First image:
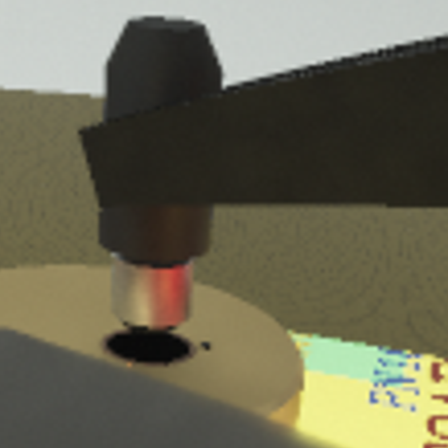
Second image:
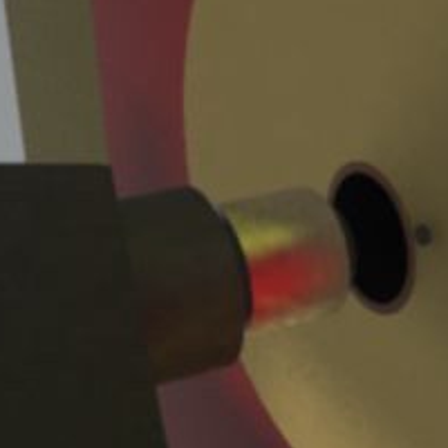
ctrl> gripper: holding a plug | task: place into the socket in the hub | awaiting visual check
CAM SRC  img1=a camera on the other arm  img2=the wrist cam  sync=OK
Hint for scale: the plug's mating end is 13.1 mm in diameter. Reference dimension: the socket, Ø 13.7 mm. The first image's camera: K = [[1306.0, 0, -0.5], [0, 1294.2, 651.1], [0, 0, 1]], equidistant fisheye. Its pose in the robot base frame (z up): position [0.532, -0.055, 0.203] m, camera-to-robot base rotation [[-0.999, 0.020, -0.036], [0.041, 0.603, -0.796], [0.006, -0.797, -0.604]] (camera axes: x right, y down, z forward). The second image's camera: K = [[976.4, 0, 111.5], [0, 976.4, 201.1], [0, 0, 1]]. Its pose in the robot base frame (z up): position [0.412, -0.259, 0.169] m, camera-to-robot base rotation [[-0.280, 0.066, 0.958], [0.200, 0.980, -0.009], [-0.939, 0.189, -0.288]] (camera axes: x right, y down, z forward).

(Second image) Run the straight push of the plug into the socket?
Yes. It's lined up and straight, so slide it straight in.
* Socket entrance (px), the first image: [148, 346]
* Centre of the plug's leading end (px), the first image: [149, 322]
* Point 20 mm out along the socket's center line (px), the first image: [155, 232]
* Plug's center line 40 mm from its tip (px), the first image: [163, 85]
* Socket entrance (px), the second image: [368, 238]
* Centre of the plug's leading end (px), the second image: [330, 246]
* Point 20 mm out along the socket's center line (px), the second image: [186, 280]
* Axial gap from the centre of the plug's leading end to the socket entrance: 4 mm
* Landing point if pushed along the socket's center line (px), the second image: [367, 237]
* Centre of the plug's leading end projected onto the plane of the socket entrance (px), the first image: [148, 346]
